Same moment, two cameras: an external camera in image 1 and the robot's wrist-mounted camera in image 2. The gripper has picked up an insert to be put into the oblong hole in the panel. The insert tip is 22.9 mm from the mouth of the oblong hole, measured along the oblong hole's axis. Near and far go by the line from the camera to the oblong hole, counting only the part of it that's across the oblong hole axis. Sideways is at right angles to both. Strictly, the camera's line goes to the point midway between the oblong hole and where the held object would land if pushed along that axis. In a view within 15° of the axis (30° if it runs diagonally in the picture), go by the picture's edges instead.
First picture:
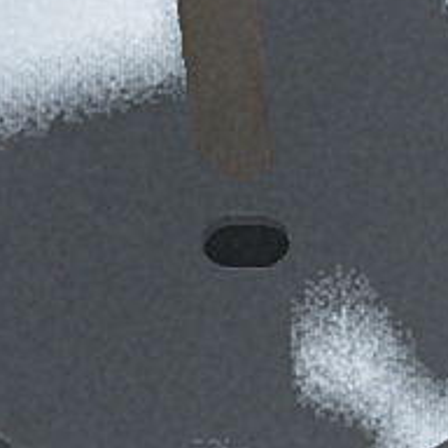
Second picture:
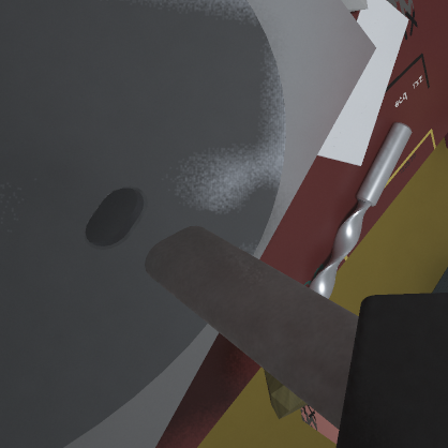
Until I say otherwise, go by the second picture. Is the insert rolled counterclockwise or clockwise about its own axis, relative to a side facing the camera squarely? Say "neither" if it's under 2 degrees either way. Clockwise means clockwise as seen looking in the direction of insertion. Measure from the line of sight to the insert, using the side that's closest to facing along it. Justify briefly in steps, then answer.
Across its tip, its midline runs from [145, 270] to [208, 234]
Square to the camera, that would run from [154, 279] to [202, 225]
So it's rolled about 25° clockwise
So: Clockwise
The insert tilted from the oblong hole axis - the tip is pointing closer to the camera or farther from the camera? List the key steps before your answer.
If it were straight, the insert would be seen about 41° from end-on
It's seen about 32° from end-on
Its tail end leans 41 - 32 = 9° closer to the camera, so its tip points farther from the camera
So: Farther
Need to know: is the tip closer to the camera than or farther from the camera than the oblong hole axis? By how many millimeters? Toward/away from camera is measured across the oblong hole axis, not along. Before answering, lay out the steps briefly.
The second picture: tip at [178, 251], oblong hole at [117, 217]
The first picture: tip at [234, 154], oblong hole at [245, 239]
Let g be the gap along the axis, d the offset away from the second picture's camera, and s the offset downward in the second picture
s ≈ -0.1 mm
In the second picture it looks 12.7 mm out along the axis: 0.57 g + 0.82 d = 12.7
In the first picture it looks 12.5 mm out along the axis: 0.54 g - 0.78 d + 0.31 s = 12.5
Solving: g = 22.7 mm, d = -0.3 mm
So: 0.3 mm closer
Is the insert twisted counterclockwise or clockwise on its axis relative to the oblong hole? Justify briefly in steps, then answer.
Across its tip, its midline runs from [145, 270] to [208, 234]
Matched to the oblong hole, that would run from [159, 282] to [196, 223]
So it's rolled about 37° clockwise
So: Clockwise
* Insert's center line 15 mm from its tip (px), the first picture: [226, 82]
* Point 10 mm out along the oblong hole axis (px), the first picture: [240, 203]
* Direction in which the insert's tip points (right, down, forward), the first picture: [0.01, 0.68, 0.73]
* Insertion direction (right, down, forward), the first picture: [0.00, 0.55, 0.84]
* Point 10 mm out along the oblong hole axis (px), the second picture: [142, 232]
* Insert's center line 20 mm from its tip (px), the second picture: [231, 287]
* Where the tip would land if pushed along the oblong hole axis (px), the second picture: [116, 216]
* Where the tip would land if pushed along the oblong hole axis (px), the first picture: [247, 237]
